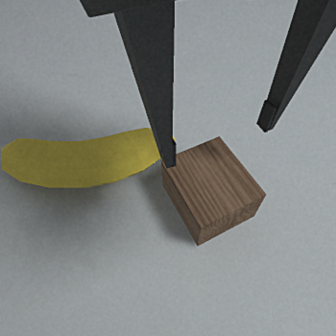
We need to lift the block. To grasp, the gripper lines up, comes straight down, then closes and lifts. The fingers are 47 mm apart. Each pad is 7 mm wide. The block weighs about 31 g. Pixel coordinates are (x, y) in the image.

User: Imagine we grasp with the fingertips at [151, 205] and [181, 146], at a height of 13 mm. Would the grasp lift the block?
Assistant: No.
